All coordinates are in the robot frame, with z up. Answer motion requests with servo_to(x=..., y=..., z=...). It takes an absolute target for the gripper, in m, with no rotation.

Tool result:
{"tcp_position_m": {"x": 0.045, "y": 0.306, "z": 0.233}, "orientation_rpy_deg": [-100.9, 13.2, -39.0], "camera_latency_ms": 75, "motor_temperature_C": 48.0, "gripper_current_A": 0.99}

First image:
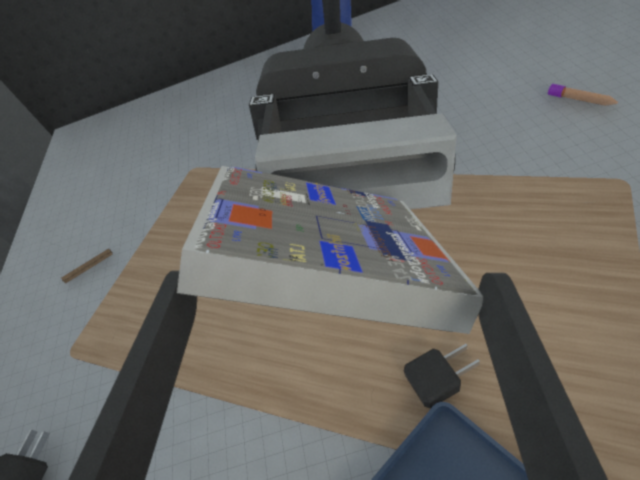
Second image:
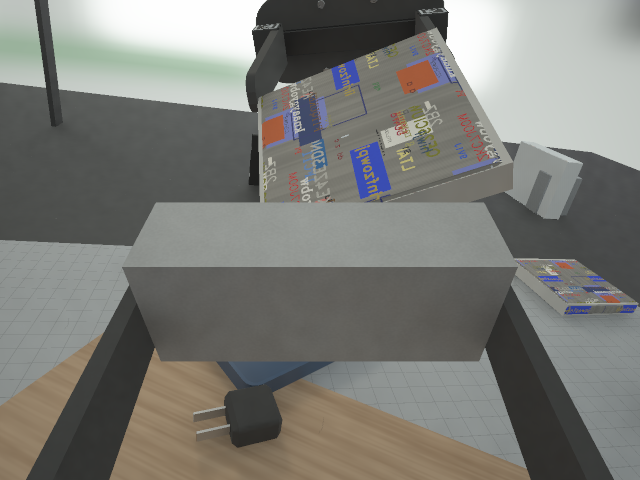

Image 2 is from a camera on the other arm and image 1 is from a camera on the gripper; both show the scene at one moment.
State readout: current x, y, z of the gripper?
{"x": 0.045, "y": 0.306, "z": 0.233}
